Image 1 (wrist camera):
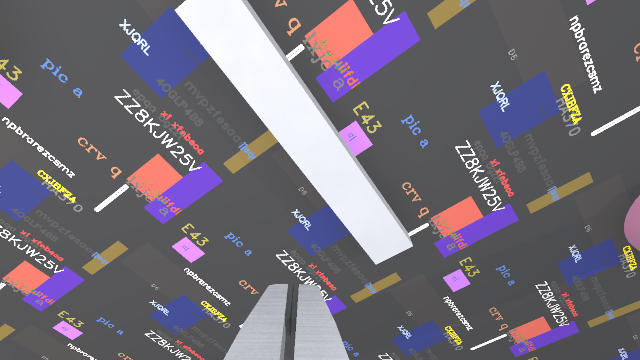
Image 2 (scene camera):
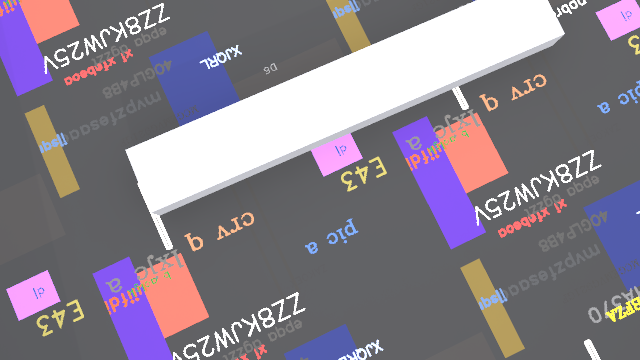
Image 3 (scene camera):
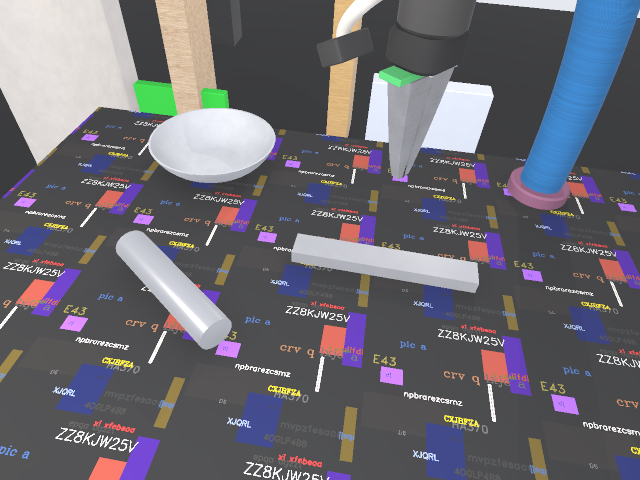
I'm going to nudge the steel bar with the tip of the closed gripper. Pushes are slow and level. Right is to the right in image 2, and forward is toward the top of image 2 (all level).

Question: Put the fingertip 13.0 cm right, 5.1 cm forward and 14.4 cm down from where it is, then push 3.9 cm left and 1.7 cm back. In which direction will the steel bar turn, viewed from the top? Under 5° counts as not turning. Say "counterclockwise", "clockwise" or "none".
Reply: none
